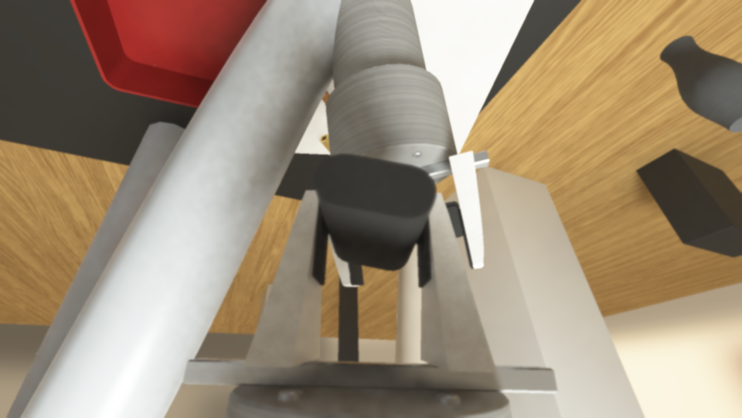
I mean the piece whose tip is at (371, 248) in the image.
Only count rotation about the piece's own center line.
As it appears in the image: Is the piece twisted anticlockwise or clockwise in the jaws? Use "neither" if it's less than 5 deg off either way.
clockwise
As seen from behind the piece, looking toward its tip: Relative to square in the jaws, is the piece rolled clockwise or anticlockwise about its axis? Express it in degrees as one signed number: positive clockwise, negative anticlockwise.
+10
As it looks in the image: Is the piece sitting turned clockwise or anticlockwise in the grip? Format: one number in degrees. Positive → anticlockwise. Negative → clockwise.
-10
